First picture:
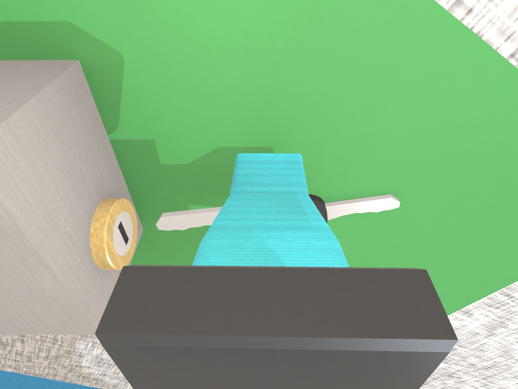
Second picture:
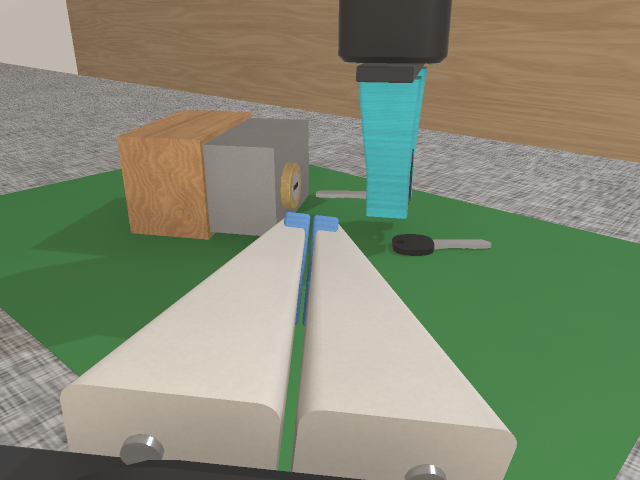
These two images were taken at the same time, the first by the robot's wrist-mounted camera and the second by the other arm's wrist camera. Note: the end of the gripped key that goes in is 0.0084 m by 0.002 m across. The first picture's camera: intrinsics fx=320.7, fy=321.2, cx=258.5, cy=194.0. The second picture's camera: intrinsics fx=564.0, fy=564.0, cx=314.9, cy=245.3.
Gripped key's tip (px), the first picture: [157, 224]
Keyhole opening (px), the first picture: [123, 233]
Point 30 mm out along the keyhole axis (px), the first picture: [214, 234]
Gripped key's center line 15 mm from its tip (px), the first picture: [200, 220]
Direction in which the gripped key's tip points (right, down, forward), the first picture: [-0.99, 0.11, 0.12]
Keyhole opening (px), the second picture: [295, 186]
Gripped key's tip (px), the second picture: [315, 194]
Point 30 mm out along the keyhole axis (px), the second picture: [354, 189]
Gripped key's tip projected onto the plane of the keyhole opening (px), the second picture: [296, 193]
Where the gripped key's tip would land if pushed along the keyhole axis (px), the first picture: [127, 224]
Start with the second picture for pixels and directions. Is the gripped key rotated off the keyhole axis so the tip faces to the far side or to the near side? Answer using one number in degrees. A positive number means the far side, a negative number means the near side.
-8
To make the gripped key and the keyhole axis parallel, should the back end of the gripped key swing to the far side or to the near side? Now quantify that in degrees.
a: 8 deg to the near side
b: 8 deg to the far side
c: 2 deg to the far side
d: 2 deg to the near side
a
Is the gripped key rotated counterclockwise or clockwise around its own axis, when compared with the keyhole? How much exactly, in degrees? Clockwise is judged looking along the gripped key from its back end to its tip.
Clockwise, 2 deg
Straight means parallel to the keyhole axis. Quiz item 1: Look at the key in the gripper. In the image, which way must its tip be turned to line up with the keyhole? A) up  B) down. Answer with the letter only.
A
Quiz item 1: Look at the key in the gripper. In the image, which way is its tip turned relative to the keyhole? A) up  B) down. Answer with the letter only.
B
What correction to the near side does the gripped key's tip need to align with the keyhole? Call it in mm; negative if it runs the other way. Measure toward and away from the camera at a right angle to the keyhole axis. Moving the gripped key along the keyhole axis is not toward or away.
1.3
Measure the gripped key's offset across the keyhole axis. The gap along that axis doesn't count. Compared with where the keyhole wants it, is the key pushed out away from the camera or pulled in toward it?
Pushed out
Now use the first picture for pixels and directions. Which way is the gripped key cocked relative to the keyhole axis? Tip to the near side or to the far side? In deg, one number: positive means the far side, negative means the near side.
6
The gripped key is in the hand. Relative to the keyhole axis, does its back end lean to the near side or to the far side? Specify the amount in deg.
Near side, 6 deg
